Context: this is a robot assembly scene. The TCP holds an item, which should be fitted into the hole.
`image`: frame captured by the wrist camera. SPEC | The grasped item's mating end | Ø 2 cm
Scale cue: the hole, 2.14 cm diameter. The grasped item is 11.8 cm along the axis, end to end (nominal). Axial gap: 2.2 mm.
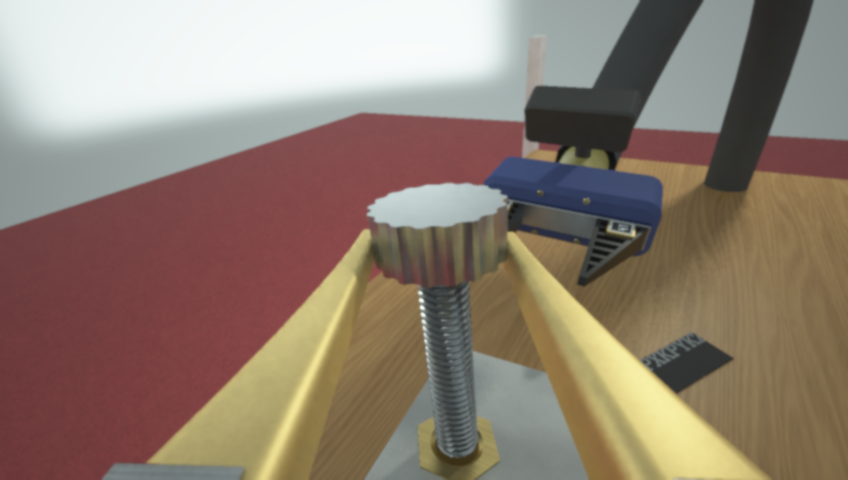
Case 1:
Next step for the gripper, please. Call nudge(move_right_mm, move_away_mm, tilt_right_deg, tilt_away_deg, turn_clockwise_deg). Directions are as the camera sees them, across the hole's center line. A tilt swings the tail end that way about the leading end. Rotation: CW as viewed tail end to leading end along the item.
nudge(-0.1, 0.5, 4, 0, 0)
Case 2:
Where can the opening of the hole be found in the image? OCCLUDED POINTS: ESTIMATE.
[456, 441]
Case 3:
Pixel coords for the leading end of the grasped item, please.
[457, 439]
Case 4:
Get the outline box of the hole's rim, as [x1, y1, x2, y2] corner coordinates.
[434, 422, 479, 463]
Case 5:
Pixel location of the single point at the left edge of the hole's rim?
[434, 440]
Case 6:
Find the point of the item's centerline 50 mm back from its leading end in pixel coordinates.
[449, 356]
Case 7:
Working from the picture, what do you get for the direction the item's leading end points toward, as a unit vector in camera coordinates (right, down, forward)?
[0.10, 0.91, 0.40]
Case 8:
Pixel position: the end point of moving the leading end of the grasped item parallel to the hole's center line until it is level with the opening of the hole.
[457, 442]
